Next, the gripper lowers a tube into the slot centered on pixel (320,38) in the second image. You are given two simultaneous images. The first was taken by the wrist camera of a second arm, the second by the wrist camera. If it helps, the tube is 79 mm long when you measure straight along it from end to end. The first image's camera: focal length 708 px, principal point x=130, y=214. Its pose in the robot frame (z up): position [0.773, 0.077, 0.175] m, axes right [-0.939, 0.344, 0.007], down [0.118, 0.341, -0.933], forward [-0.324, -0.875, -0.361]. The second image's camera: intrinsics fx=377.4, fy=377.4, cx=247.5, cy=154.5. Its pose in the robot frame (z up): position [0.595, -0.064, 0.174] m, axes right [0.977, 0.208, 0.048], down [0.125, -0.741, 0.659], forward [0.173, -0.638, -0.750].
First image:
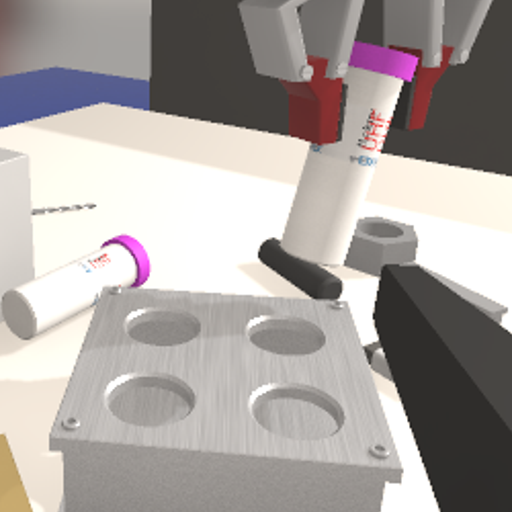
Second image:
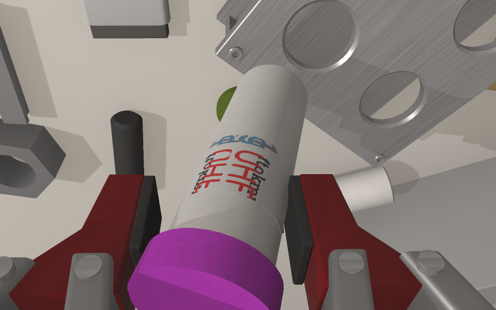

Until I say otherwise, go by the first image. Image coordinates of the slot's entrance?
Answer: x=284, y=334

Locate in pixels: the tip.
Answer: x=310, y=256

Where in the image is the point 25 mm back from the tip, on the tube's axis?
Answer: x=330, y=193

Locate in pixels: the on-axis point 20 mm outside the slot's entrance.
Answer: x=289, y=285

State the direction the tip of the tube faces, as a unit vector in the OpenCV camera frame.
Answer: [-0.24, 0.95, 0.22]

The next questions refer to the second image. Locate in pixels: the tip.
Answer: x=272, y=95

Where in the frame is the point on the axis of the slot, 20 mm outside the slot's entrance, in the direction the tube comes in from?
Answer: x=332, y=64

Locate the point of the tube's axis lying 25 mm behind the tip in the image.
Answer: x=257, y=139

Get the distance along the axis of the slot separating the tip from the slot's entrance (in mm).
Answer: 23.0

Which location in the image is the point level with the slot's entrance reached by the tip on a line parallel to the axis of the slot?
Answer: x=266, y=63

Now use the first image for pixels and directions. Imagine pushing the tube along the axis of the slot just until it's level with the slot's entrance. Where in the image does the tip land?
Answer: x=304, y=309

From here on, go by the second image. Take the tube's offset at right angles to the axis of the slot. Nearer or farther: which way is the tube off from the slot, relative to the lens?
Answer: Farther

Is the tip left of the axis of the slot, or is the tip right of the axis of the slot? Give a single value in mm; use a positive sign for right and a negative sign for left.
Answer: -22.2

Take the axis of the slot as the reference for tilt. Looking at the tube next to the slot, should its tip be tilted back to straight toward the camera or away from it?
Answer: Its tip should be tilted back toward the camera.

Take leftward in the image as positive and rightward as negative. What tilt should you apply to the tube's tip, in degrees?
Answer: 14°

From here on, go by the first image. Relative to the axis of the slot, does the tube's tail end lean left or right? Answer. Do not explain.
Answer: Right
